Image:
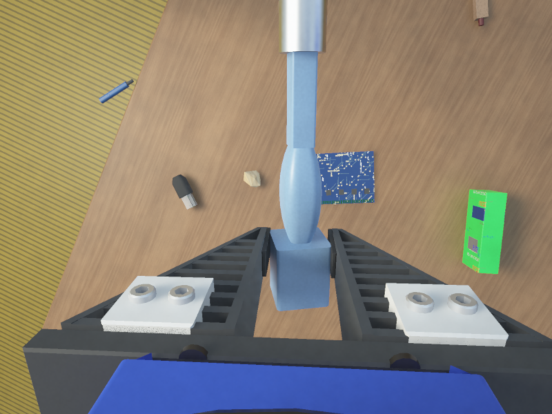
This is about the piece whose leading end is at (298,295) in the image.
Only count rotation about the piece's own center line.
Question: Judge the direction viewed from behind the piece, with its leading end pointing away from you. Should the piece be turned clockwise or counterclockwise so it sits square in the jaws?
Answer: Clockwise
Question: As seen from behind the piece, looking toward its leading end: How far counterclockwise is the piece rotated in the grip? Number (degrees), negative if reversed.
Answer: 12.7
